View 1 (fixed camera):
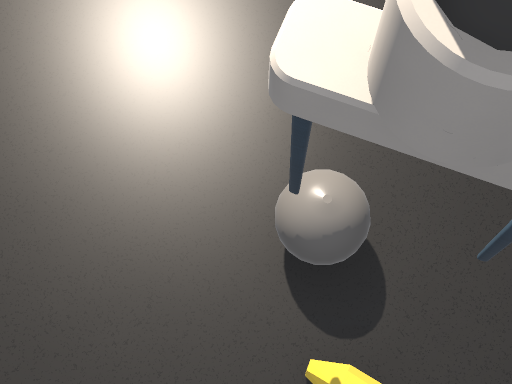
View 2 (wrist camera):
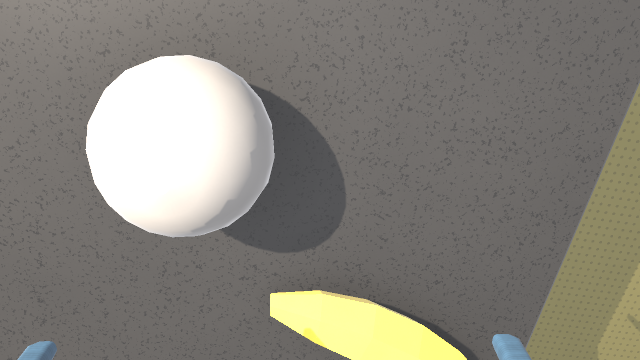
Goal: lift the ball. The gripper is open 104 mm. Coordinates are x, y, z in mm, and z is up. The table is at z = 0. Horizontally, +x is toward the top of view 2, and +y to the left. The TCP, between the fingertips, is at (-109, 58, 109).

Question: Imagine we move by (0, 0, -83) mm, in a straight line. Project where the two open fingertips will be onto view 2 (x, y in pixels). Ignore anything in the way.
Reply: (156, 193) and (422, 189)

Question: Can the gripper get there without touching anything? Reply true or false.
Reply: false

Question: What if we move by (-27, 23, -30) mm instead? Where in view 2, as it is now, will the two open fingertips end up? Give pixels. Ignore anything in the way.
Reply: (45, 345) and (375, 340)

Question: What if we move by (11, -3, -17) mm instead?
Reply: (88, 266) and (488, 260)

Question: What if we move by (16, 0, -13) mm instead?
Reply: (66, 259) and (484, 253)
